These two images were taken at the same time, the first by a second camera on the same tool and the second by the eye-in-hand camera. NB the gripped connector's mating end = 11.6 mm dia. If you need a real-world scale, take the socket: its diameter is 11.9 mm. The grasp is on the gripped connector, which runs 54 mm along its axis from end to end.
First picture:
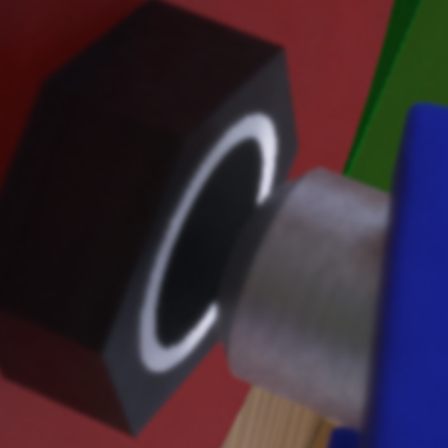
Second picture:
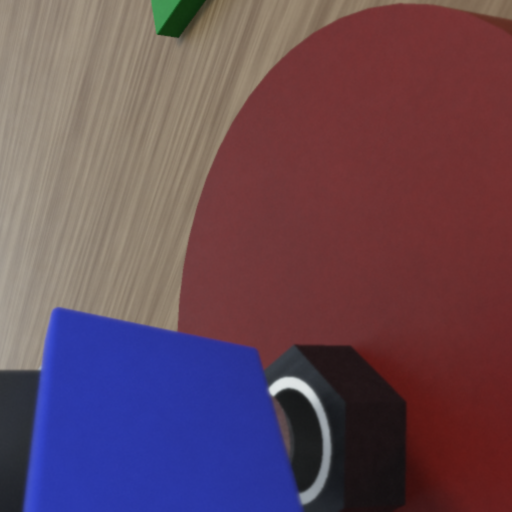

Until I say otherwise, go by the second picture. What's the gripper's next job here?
It's lined up and straight, so guide it straight in.
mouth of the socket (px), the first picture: [210, 242]
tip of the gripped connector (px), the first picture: [252, 259]
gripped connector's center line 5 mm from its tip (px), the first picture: [338, 295]
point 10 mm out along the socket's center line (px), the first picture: [382, 314]
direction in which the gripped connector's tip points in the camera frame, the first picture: [-0.91, -0.33, 0.23]
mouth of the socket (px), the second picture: [291, 440]
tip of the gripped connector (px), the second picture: [273, 440]
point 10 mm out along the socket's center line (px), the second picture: [215, 442]
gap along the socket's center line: 2.4 mm
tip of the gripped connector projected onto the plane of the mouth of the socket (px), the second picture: [291, 439]
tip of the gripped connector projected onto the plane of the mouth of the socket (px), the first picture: [210, 242]
